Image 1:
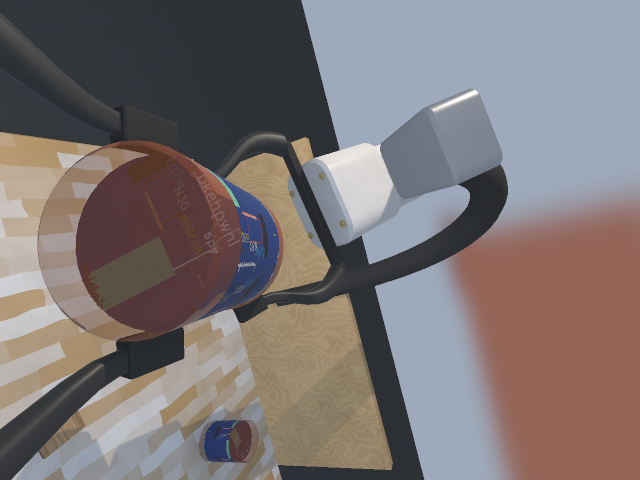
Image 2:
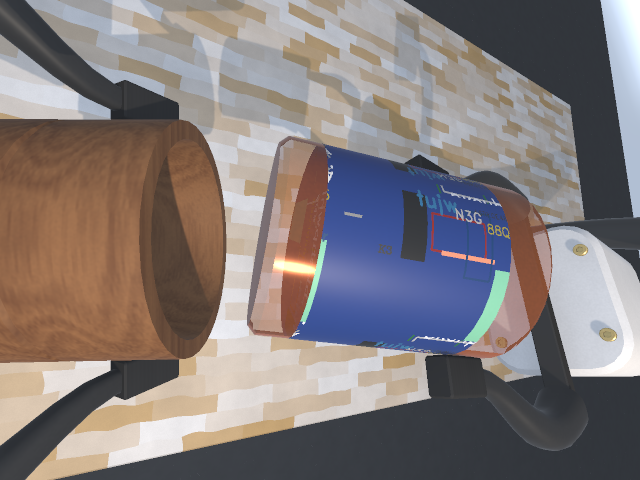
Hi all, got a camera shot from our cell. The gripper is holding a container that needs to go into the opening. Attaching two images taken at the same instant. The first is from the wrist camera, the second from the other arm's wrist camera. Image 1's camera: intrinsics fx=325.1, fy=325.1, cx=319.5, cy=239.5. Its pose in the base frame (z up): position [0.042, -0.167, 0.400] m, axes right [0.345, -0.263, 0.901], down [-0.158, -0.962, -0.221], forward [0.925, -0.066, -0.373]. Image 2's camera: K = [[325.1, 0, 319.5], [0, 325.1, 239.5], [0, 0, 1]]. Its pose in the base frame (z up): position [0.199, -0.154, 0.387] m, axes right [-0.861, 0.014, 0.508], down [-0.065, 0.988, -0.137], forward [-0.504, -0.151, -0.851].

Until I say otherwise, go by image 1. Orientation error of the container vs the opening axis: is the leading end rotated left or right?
Right
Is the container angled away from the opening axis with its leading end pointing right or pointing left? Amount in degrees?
14° right
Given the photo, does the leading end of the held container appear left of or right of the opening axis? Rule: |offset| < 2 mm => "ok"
Right
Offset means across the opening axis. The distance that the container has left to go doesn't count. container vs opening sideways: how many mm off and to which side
7.2 mm, right
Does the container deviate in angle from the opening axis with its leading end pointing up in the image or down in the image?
Down
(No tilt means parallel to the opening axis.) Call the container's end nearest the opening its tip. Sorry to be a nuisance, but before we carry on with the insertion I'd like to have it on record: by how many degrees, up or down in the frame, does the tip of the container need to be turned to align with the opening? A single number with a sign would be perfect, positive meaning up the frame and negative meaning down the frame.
+5°
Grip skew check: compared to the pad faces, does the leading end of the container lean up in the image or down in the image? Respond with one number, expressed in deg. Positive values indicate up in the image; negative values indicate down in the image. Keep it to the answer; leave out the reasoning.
-4
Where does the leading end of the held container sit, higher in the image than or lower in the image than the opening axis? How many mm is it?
1.6 mm higher
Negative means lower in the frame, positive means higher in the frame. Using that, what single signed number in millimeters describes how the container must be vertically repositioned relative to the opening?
-1.6 mm
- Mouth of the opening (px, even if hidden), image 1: (220, 248)
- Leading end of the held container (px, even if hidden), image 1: (229, 247)
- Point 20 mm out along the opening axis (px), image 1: (213, 250)
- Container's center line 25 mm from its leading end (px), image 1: (204, 245)
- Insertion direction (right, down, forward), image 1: [-0.13, -0.03, 0.99]
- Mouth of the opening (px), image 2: (197, 239)
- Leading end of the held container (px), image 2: (262, 233)
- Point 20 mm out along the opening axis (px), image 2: (266, 238)
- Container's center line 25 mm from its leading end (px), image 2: (348, 248)
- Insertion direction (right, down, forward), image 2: [-1.00, 0.01, -0.03]
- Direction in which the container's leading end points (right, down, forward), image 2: [-0.96, -0.17, -0.22]
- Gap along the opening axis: 19.8 mm
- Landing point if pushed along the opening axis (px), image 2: (188, 233)
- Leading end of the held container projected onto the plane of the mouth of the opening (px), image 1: (234, 245)
